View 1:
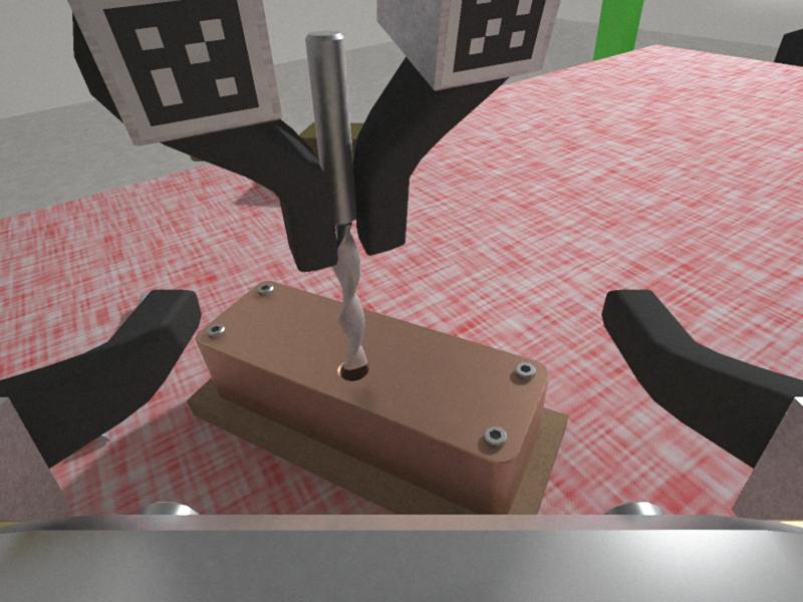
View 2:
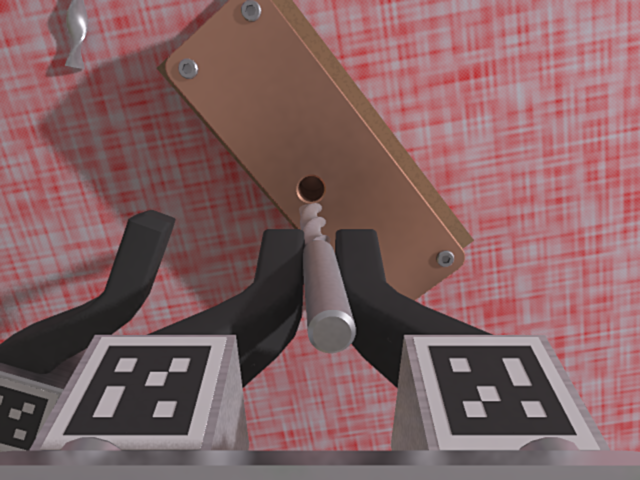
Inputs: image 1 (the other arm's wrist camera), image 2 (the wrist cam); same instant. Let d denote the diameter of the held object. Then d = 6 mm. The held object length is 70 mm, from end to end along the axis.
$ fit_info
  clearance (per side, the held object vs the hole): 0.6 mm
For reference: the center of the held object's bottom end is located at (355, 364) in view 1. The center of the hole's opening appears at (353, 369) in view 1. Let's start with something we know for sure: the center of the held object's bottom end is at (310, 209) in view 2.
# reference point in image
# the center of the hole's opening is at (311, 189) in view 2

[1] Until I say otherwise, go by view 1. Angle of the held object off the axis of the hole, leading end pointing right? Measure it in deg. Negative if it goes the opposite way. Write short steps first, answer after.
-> Leading end at (355, 364)
50 mm back along its center line: (336, 161)
If it were straight, that would be at (320, 164)
The difference has a component of 15.8 px right
At about 5.69 px/mm, that's 15.8 / 5.69 = 2.8 mm
Its tail end leans asin(2.8 / 50) = 3° that way, so its leading end points left
So: -3

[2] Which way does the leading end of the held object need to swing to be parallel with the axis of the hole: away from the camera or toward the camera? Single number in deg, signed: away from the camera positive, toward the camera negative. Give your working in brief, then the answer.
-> If it were straight, the held object would be seen about 45° from end-on
It's seen about 46° from end-on
Its tail end leans 46 - 45 = 1° away from the camera, so its leading end points toward the camera
So: 1

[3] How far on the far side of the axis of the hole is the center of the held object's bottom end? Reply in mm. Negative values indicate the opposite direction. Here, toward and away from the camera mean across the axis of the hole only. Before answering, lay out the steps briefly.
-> Leading end at (355, 364), hole at (353, 369)
Gap along the axis ≈ 5.7 mm
Pushed straight in, it lands at (358, 380)
Its miss has a component of 12.1 px toward the camera
Scale that way ≈ 2.91 px/mm
Offset = 12.1 / 2.91 = 4.2 mm
So: -4.2

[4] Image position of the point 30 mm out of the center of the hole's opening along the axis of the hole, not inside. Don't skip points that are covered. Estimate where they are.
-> (336, 272)

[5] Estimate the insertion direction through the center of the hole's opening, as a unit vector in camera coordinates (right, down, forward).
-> [0.06, 0.78, 0.62]

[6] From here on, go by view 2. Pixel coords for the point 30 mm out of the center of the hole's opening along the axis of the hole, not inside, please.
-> (308, 214)

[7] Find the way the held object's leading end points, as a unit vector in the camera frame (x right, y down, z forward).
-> [-0.06, -0.28, 0.96]

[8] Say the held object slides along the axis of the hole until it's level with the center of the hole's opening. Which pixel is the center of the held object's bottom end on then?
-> (310, 204)
